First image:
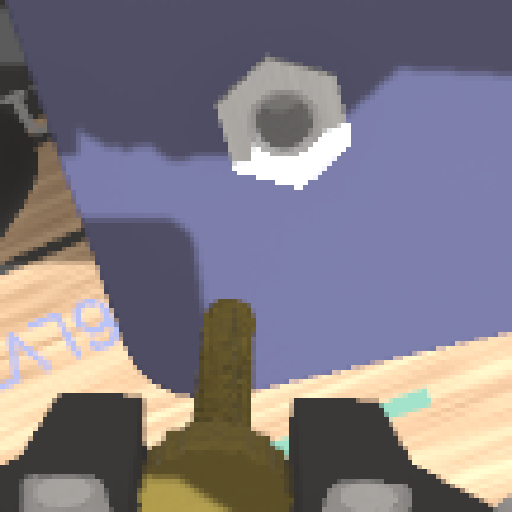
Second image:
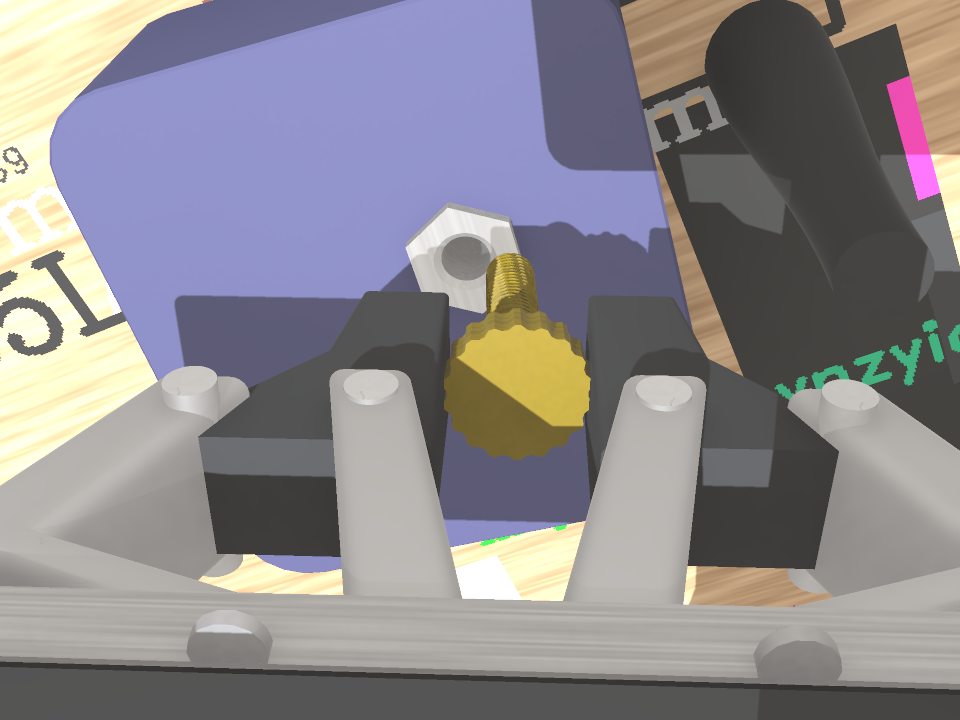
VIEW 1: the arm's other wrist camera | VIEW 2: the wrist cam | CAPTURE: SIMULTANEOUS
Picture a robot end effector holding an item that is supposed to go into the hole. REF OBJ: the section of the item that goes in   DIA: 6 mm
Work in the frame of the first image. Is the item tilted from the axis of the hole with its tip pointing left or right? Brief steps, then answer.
Tip at (229, 318)
30 mm back along its center line: (216, 493)
If it were straight, that would be at (229, 460)
The difference has a component of 15.8 px left
At about 10.91 px/mm, that's 15.8 / 10.91 = 1.4 mm
Its tail end leans asin(1.4 / 30) = 3° that way, so its tip points right
So: right

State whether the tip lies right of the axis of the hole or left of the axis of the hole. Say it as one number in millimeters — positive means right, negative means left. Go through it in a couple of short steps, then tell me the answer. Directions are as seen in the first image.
Tip at (229, 318), hole at (284, 124)
Gap along the axis ≈ 30.1 mm
Pushed straight in, it lands at (229, 223)
Its miss has a component of 61.6 px left
Scale that way ≈ 7.58 px/mm
Offset = 61.6 / 7.58 = 8.1 mm
So: -8.1

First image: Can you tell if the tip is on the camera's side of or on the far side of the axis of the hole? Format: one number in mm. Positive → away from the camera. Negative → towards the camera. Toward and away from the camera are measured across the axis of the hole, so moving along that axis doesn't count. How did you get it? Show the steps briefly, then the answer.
The first image: tip at (229, 318), hole at (284, 124)
The second image: tip at (510, 274), hole at (465, 262)
Let g be the gap along the axis, d the offset away from the first image's camera, and s the offset to the right in the first image
s ≈ -8.1 mm
In the first image it looks 20.6 mm out along the axis: 0.28 g + 0.96 d + 0.09 s = 20.6
In the second image it looks 1.0 mm out along the axis: 0.46 g - 0.87 d + 0.17 s = 1.0
Solving: g = 30.4 mm, d = 13.3 mm
So: +13.3

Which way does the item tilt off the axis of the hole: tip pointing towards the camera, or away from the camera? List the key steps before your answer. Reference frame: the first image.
If it were straight, the item would be seen about 25° from end-on
It's seen about 33° from end-on
Its tail end leans 33 - 25 = 8° away from the camera, so its tip points towards the camera
So: towards
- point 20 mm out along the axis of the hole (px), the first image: (291, 172)
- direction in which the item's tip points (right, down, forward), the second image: [0.00, -0.42, 0.91]
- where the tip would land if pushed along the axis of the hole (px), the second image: (513, 175)

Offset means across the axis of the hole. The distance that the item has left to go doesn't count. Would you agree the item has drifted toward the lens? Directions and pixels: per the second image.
Yes

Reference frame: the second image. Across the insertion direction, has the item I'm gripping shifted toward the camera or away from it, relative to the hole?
It has shifted toward the camera.
